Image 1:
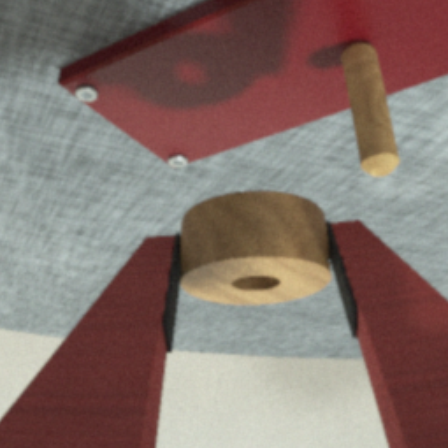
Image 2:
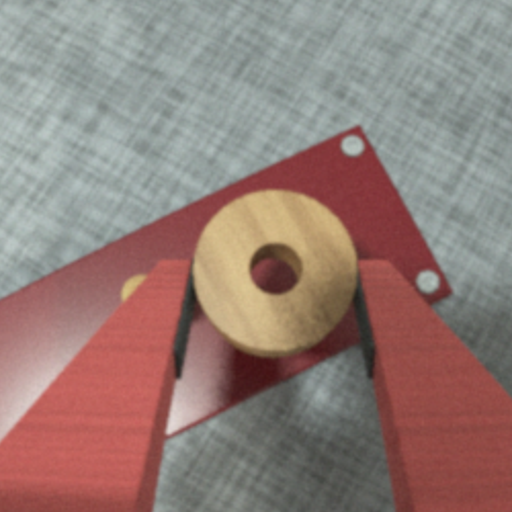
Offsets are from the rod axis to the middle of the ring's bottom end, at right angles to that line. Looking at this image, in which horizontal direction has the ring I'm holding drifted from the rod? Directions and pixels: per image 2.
To the right.
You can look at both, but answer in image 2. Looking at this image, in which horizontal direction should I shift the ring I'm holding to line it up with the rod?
To the left.
